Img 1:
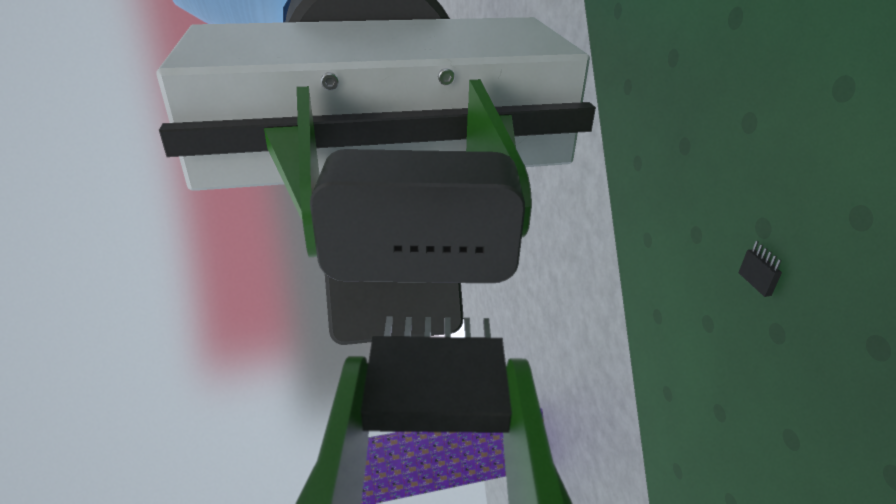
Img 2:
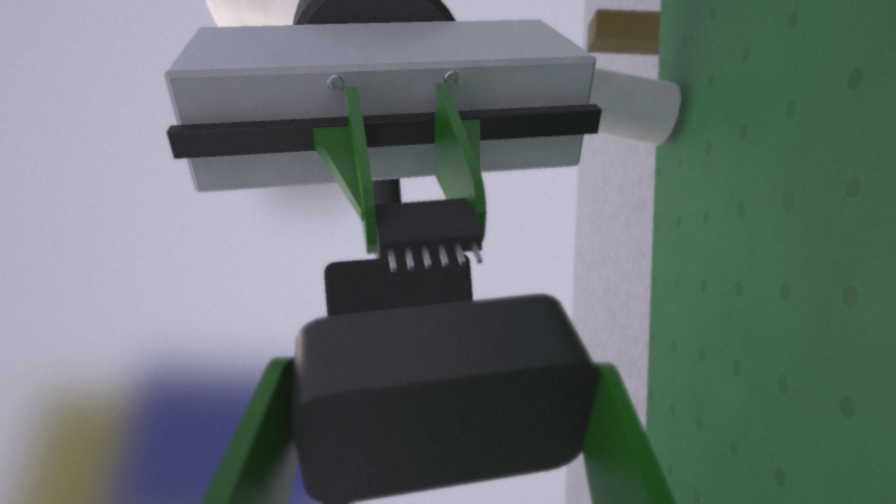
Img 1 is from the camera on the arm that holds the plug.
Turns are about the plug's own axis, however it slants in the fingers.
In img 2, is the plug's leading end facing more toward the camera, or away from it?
Toward
